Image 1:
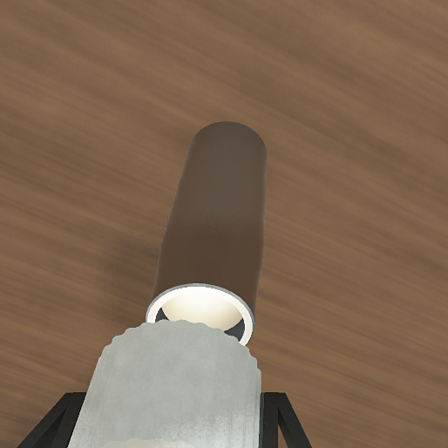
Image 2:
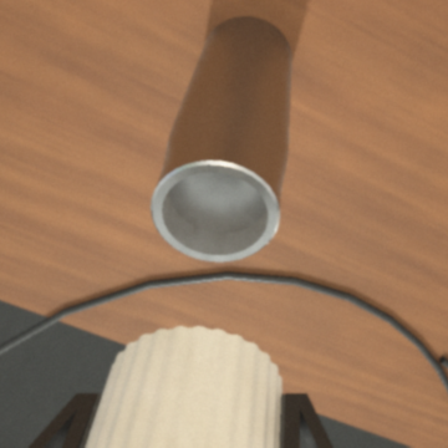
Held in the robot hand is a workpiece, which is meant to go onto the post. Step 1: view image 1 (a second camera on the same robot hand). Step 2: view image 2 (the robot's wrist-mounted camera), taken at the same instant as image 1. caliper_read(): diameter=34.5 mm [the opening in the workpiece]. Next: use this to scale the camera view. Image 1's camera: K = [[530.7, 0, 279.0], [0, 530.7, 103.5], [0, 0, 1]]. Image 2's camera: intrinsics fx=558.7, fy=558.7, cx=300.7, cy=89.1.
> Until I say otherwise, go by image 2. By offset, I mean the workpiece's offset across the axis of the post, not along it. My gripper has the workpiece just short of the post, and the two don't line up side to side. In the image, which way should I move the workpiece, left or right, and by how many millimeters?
Left, 3.3 mm
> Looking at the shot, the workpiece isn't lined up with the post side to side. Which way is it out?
Right
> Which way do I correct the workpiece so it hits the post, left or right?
left
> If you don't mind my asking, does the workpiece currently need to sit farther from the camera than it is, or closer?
closer
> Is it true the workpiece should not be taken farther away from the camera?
Yes
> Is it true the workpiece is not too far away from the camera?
No
